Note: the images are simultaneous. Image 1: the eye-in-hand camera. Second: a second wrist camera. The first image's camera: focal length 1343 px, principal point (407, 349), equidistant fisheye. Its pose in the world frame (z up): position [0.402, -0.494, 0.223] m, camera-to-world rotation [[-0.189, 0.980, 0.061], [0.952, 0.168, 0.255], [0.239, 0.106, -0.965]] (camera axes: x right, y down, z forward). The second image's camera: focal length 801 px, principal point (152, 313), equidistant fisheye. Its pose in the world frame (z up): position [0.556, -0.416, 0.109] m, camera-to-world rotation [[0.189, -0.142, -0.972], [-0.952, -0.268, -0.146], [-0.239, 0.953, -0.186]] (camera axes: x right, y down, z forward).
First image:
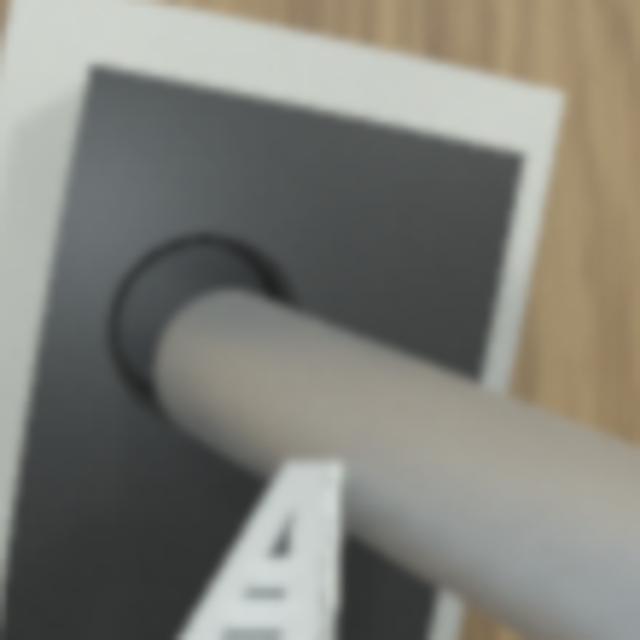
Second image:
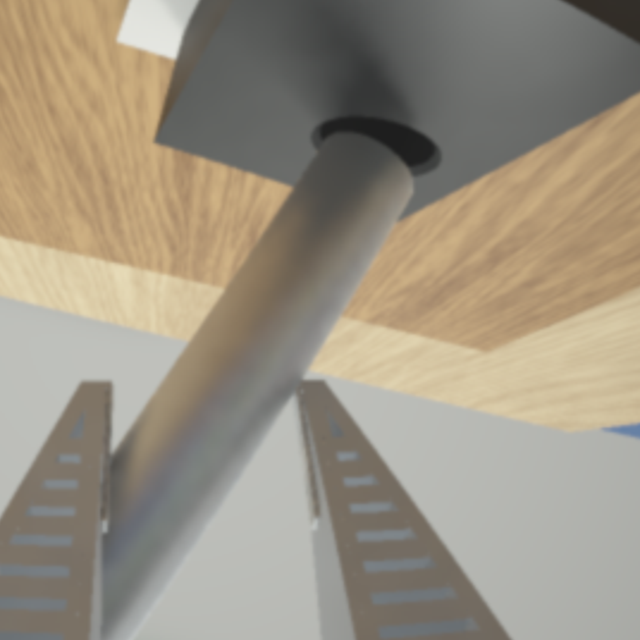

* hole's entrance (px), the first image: (205, 332)
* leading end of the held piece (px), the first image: (224, 364)
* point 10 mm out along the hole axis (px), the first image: (212, 339)
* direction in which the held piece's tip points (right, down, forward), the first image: [-0.55, -0.21, 0.80]
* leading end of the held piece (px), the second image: (367, 169)
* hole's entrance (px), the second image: (376, 149)
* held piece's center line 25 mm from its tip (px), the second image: (307, 265)
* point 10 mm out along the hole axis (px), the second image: (368, 193)
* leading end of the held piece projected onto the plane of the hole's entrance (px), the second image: (372, 139)
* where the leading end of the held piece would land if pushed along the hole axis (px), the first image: (219, 359)
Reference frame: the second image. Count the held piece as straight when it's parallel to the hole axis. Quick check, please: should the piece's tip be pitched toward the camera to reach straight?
Yes
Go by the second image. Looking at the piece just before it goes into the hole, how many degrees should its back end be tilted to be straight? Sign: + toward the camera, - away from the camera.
-11°
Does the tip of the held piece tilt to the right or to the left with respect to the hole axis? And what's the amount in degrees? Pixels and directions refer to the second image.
18 degrees right
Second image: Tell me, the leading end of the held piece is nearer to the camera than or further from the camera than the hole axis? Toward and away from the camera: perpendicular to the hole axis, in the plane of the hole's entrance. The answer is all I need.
nearer
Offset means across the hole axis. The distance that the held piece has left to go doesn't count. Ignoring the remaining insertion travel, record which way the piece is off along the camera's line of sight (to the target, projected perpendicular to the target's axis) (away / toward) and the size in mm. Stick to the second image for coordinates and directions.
Toward, 4.1 mm
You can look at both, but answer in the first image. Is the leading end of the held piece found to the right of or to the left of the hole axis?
right
